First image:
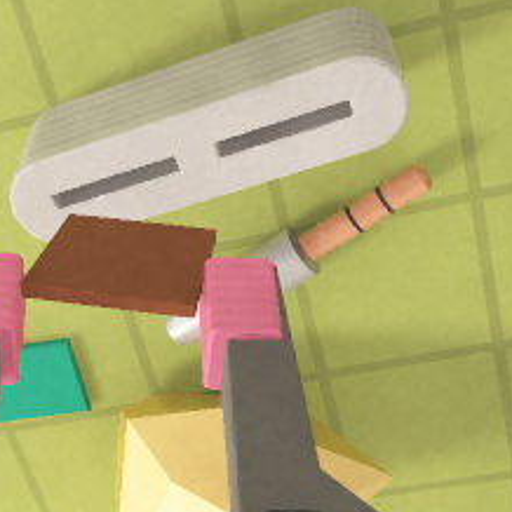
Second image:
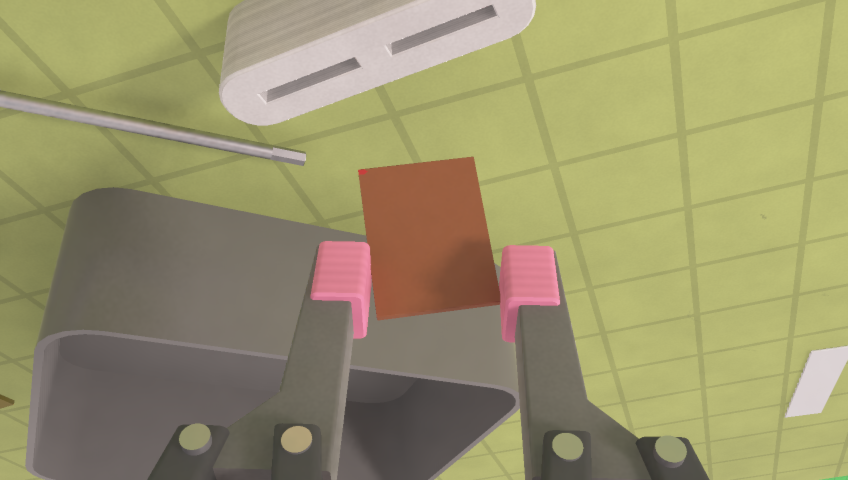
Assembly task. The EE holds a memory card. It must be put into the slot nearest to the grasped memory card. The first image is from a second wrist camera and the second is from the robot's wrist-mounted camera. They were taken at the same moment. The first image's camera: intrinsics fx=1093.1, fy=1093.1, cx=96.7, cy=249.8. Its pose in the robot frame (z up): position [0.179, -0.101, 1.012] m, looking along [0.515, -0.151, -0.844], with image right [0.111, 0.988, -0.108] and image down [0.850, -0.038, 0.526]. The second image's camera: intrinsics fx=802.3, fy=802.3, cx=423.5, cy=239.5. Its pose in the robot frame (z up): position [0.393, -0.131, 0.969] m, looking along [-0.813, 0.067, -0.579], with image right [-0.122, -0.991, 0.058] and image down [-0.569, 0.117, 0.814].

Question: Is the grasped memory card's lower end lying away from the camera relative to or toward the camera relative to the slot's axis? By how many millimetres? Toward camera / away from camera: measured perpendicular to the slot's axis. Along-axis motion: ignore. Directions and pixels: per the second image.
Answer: 8.5 mm away
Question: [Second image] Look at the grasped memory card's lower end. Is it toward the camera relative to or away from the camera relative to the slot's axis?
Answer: Away
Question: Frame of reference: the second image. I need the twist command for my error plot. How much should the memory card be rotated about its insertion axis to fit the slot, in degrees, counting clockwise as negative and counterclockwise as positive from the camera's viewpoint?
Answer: 24°
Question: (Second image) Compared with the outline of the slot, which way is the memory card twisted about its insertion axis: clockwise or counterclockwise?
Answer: It's twisted clockwise.
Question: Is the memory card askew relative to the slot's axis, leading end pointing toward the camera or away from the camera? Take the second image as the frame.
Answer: Toward
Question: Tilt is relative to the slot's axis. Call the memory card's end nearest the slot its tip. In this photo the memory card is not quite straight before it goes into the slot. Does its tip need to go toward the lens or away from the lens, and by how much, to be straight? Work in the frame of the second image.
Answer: Away from the lens, 12°
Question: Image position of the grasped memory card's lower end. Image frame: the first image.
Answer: (142, 227)
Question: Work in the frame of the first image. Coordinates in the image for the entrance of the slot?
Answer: (115, 183)
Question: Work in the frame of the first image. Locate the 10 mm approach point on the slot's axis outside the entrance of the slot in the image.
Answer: (110, 210)
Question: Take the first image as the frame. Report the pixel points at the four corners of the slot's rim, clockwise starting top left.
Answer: (51, 196), (174, 156), (180, 171), (58, 210)
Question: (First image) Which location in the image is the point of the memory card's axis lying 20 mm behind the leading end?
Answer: (121, 270)
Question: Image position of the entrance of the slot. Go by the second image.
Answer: (440, 31)
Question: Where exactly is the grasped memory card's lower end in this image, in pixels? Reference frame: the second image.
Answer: (416, 164)
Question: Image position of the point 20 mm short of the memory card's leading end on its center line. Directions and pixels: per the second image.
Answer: (430, 253)
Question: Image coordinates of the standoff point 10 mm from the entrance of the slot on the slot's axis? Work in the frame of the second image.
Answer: (444, 62)
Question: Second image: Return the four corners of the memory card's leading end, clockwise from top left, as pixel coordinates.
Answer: (357, 169), (473, 155), (472, 160), (358, 173)
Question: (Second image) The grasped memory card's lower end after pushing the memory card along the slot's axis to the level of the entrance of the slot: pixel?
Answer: (409, 63)
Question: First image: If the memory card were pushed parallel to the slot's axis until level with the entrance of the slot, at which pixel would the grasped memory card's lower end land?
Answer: (154, 143)
